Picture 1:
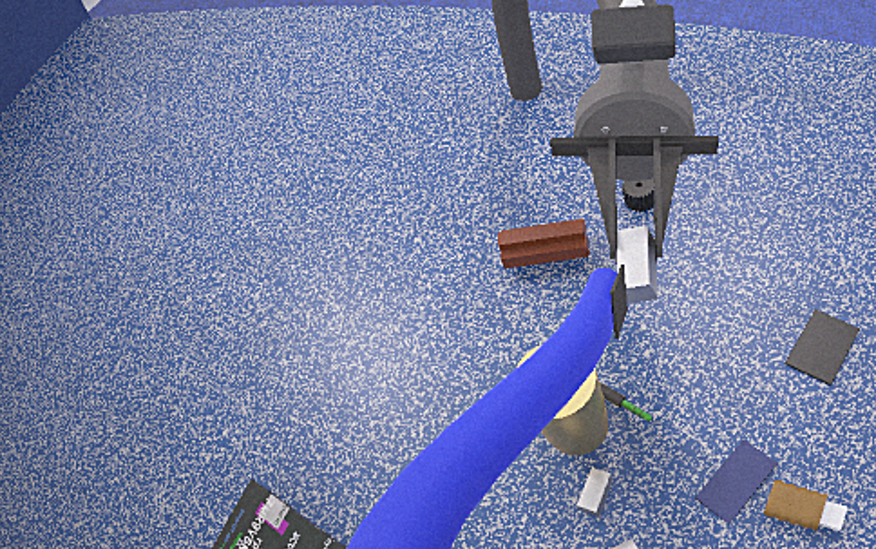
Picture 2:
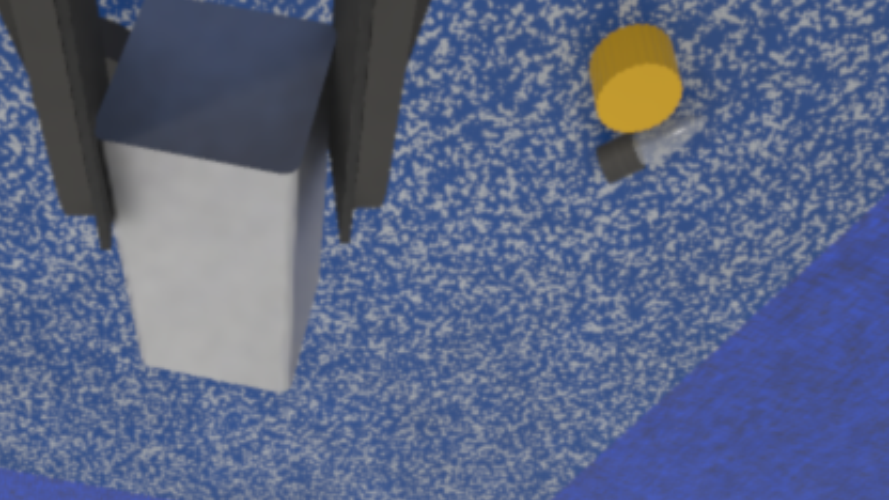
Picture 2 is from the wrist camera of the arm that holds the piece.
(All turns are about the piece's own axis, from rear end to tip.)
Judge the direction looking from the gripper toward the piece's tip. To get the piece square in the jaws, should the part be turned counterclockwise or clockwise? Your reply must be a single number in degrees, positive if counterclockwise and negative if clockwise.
16
